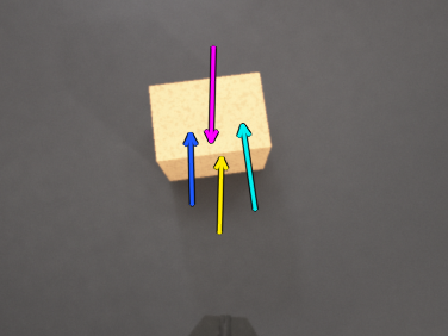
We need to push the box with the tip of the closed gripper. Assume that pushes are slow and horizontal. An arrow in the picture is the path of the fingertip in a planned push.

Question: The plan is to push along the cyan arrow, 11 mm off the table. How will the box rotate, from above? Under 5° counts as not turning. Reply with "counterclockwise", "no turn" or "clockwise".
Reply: counterclockwise
